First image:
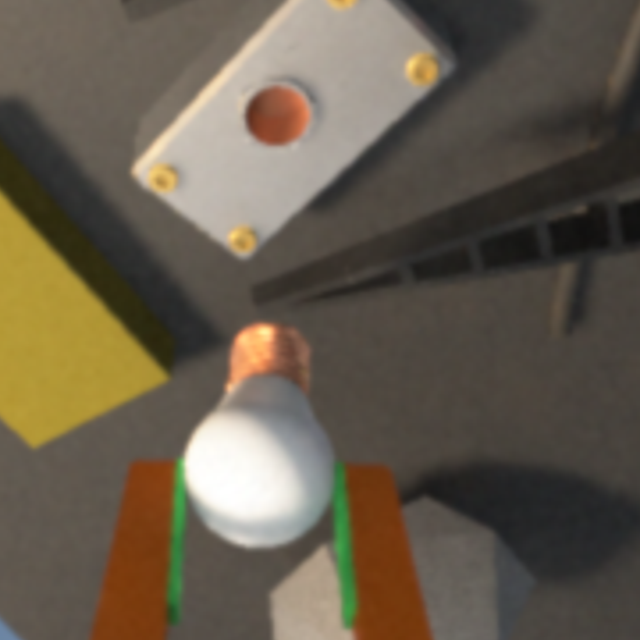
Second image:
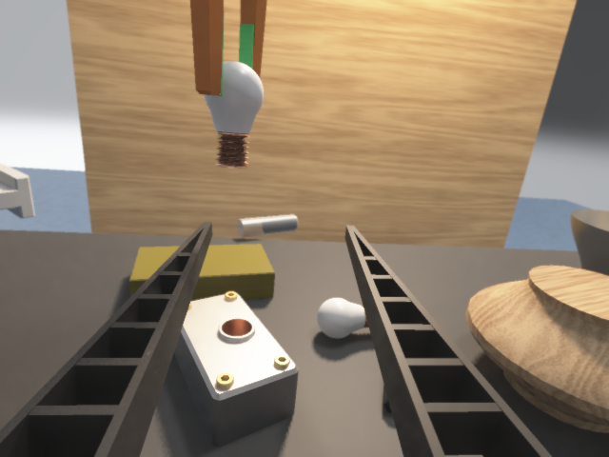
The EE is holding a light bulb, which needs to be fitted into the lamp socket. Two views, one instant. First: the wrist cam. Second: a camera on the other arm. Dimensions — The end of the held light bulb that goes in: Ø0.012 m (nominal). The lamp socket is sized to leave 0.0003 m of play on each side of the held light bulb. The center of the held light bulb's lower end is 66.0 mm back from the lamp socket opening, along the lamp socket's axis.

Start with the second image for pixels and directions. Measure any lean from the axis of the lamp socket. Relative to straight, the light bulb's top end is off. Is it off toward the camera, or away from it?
away
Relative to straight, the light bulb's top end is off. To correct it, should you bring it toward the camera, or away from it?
toward
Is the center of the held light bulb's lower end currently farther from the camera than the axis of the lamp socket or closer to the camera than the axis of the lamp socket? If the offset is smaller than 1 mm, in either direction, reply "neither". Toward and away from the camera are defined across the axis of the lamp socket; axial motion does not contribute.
farther
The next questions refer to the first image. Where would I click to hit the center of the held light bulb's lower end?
(271, 350)
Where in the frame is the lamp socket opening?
(276, 116)
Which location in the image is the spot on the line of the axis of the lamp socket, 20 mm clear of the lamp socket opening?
(278, 168)
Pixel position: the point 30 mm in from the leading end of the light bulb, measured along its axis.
(257, 499)
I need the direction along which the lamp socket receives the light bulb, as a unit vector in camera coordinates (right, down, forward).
[0.00, -0.69, 0.73]
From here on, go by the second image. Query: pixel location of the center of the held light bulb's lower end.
(231, 166)
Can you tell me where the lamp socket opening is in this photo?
(237, 327)
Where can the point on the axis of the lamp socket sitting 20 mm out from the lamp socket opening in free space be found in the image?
(238, 284)
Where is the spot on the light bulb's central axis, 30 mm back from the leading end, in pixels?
(234, 78)
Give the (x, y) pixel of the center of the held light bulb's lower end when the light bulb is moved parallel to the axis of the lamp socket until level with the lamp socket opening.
(228, 321)
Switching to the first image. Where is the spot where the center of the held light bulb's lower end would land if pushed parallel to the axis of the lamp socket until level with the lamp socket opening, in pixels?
(266, 140)
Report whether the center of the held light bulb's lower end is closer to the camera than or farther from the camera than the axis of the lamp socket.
farther
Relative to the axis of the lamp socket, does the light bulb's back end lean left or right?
left
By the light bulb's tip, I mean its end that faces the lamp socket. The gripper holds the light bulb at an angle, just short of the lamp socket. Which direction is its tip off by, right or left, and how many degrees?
Right, 5 degrees
